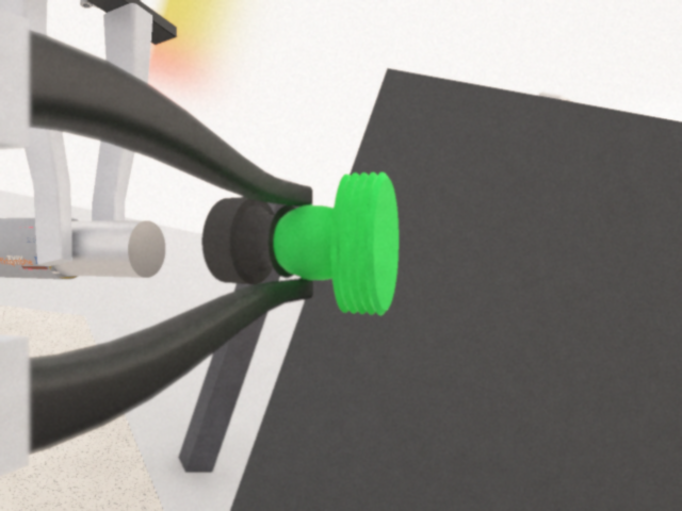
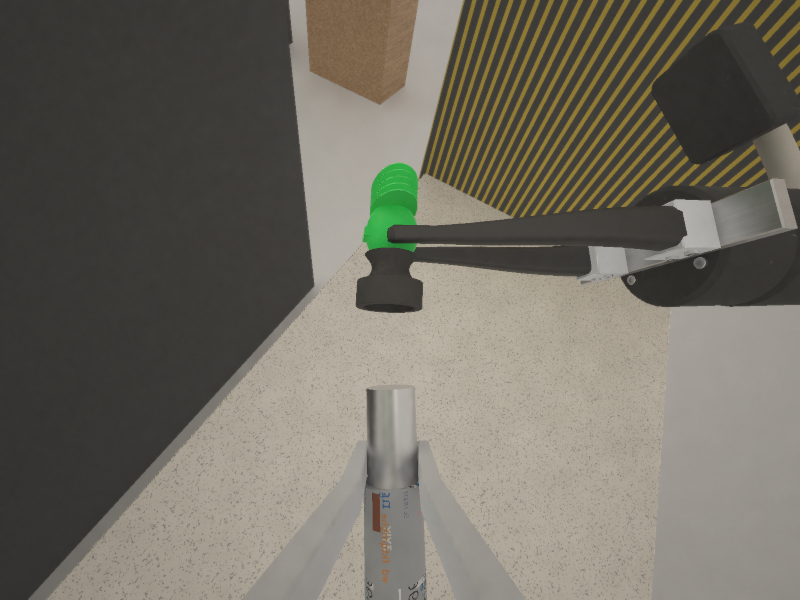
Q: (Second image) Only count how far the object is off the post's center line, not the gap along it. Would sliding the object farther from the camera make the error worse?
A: No

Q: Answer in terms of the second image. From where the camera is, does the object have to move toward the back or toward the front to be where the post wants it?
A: back

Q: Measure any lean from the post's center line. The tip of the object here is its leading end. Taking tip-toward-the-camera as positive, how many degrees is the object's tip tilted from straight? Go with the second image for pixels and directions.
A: 1.6 degrees

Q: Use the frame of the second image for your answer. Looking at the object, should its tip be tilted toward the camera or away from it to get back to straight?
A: away

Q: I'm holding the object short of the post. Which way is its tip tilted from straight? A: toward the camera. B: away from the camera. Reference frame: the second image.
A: A

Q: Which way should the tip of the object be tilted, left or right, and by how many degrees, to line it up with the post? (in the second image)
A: Right, 3.7 degrees
